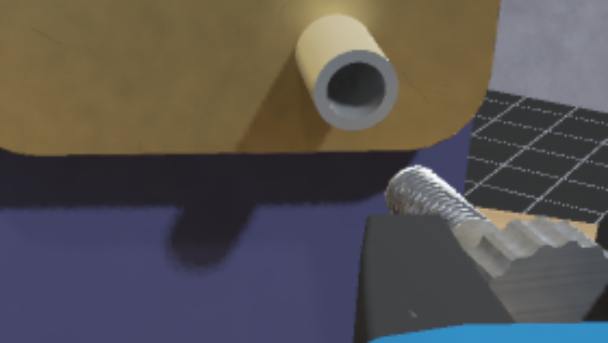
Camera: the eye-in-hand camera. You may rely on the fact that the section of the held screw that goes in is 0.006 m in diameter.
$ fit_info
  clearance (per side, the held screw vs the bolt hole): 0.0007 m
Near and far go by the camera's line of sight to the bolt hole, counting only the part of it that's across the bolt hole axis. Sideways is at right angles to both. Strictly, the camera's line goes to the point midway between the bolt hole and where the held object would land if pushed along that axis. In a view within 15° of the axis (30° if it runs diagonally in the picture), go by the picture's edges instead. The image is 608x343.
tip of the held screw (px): (411,191)
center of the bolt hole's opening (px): (356,90)
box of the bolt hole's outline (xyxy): [326, 62, 385, 118]
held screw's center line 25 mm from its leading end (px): (537,310)
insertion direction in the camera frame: [-0.01, -0.45, 0.89]
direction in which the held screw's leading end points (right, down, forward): [-0.21, -0.44, 0.88]
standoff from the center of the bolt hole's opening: 33 mm
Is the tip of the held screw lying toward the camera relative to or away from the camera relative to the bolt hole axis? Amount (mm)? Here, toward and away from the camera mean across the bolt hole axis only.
toward, 1 mm
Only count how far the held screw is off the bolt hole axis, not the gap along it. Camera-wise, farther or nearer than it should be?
Nearer
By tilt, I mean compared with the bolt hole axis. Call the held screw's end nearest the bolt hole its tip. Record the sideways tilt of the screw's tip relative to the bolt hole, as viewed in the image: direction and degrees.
Left, 9.4°
